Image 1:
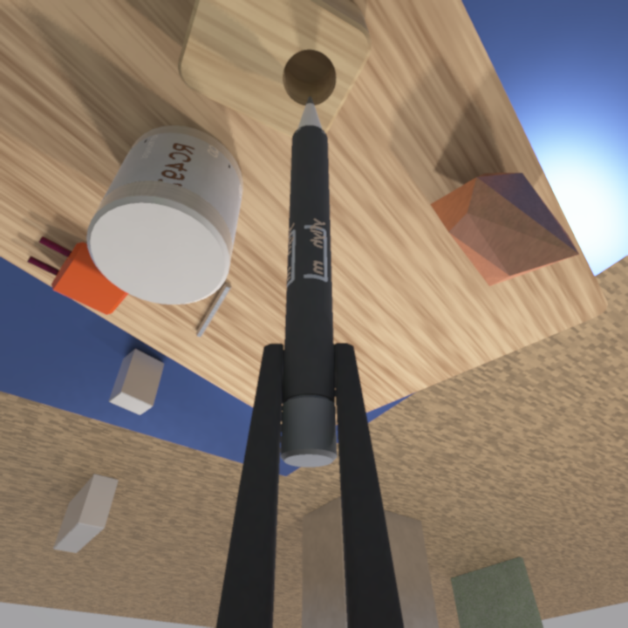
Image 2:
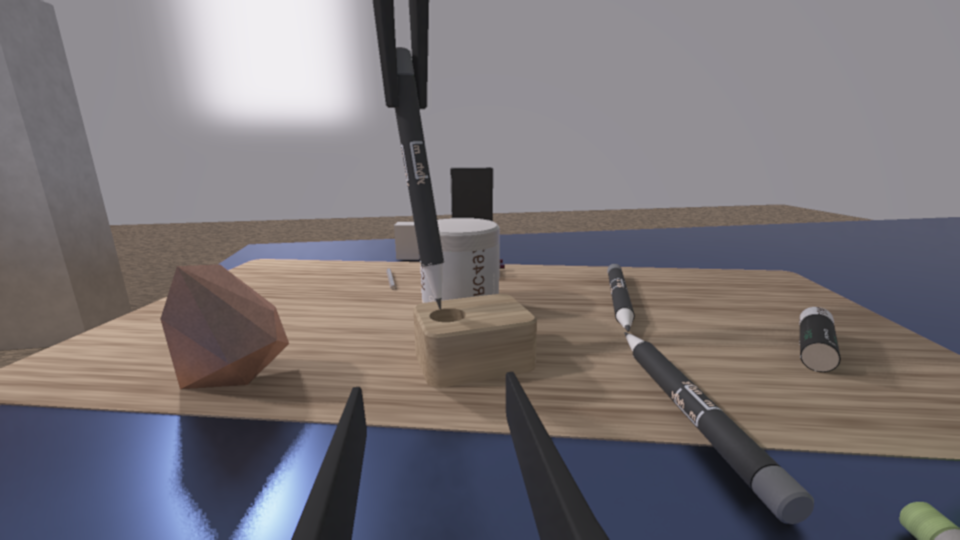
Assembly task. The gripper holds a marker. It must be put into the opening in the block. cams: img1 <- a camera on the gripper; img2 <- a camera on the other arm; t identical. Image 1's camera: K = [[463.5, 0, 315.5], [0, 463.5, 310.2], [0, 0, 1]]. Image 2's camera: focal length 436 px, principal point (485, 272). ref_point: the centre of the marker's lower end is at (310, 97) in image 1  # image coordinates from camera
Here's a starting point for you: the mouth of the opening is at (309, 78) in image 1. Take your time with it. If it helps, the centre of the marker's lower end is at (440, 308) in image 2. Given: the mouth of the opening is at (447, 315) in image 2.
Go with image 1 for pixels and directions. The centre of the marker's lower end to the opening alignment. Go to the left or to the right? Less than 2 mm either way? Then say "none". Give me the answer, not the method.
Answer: none
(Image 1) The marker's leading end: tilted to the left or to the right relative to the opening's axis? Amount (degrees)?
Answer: Right, 1 degree
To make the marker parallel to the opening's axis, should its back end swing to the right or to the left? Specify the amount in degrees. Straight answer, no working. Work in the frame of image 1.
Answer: Right, 1 degree
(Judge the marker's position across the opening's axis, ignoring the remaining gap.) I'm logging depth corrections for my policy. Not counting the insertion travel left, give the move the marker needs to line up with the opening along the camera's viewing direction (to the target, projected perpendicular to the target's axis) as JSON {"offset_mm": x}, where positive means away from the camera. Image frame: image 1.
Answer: {"offset_mm": -6}
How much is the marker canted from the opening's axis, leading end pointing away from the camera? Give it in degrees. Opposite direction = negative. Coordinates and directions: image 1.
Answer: -12
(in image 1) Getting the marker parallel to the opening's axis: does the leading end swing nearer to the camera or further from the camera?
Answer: Further
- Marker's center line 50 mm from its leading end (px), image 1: (309, 185)
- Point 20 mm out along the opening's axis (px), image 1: (309, 99)
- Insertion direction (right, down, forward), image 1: [-0.01, -0.72, 0.70]
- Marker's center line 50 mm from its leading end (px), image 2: (426, 223)
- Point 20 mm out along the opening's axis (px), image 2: (446, 281)
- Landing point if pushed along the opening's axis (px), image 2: (440, 312)
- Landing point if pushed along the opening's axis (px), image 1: (310, 95)
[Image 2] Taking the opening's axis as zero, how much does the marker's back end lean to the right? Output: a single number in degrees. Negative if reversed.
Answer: -7
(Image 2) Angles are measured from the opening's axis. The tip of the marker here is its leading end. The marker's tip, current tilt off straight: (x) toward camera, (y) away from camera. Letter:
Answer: x
